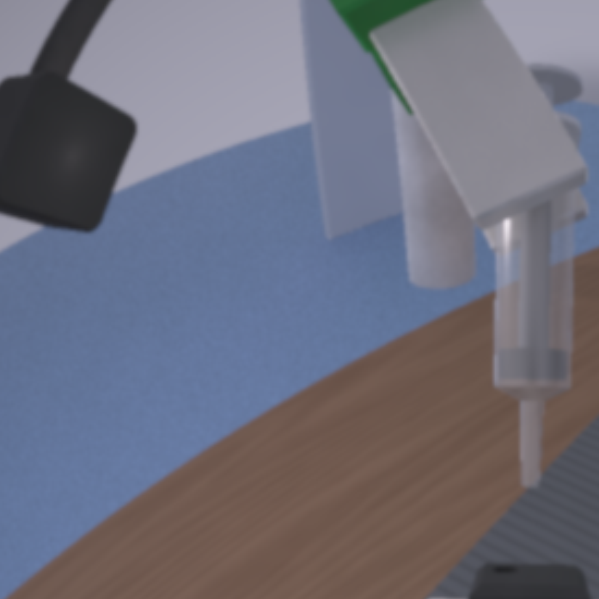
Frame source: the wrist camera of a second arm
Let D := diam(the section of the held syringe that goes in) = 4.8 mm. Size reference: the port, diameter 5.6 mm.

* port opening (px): (504, 569)
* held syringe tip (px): (530, 485)
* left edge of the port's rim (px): (491, 569)
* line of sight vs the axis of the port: 75°
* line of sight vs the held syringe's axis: 82°
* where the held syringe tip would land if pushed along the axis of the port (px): (528, 559)
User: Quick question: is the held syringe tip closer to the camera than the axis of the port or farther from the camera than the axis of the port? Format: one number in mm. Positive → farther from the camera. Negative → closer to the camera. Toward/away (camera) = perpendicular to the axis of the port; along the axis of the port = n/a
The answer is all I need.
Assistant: +9
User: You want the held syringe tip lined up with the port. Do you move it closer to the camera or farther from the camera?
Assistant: closer
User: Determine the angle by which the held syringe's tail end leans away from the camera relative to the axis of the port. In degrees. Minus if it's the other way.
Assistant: 0
